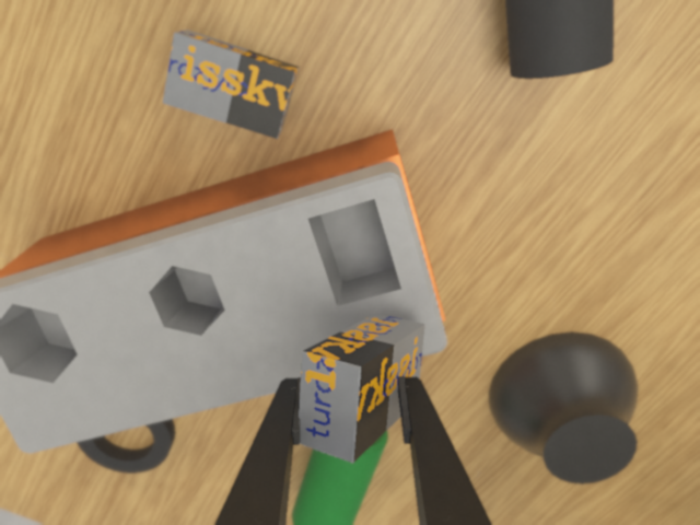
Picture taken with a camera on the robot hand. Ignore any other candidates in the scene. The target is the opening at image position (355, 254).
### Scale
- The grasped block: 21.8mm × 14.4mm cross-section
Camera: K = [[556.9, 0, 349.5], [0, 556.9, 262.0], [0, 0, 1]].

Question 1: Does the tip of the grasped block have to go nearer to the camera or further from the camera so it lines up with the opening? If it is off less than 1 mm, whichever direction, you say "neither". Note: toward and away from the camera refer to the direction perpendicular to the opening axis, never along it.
Nearer
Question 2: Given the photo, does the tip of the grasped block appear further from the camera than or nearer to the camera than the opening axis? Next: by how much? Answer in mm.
Further, 27 mm
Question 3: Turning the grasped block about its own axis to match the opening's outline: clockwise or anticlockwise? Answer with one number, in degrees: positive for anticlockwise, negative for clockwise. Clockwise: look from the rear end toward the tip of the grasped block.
19.5
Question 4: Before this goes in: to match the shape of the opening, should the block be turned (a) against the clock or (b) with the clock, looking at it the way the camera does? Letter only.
a
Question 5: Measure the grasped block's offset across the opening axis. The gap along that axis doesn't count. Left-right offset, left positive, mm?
-12 mm
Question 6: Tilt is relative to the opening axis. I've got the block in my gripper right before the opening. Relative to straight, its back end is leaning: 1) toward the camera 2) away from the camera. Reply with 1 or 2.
1
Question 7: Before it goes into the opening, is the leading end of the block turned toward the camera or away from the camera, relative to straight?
away
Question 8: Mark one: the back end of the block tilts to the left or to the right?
left
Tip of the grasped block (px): (396, 356)
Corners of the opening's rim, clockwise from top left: (307, 218), (374, 198), (401, 289), (337, 306)
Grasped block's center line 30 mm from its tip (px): (344, 394)
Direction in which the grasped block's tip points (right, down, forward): [0.47, -0.14, 0.87]
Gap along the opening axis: 4 mm
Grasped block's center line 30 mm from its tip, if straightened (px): (399, 418)
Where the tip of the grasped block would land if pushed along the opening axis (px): (396, 349)
